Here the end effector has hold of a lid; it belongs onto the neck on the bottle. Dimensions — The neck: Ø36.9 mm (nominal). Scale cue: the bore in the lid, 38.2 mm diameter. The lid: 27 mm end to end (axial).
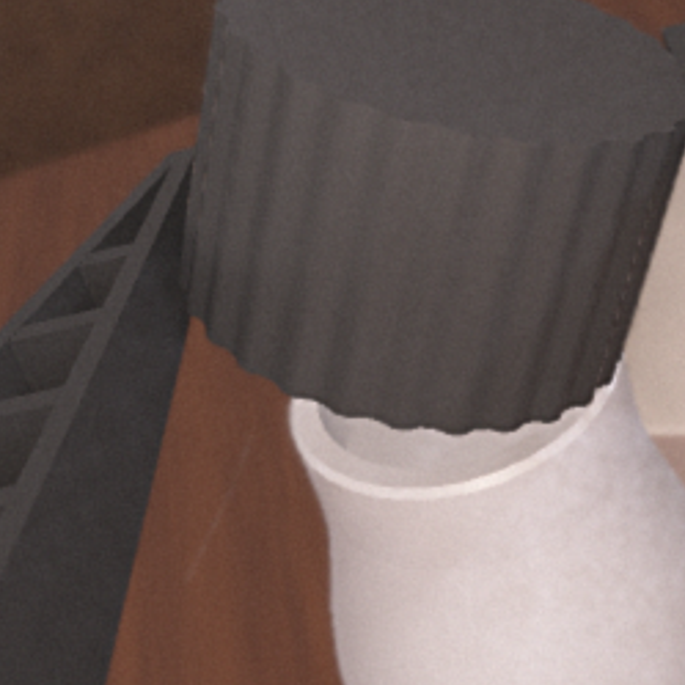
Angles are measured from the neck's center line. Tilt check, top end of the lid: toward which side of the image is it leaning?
Right
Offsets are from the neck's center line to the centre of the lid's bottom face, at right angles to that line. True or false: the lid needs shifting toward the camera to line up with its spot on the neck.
False
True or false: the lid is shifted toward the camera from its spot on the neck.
True
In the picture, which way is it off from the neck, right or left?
left
